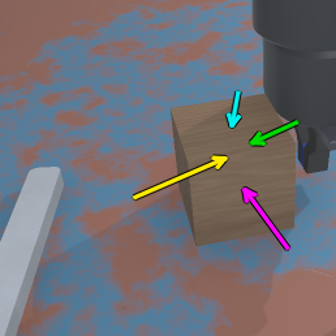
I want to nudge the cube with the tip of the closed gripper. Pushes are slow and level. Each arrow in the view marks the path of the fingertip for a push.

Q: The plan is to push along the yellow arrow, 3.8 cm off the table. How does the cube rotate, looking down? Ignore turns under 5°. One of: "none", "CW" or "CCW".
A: none
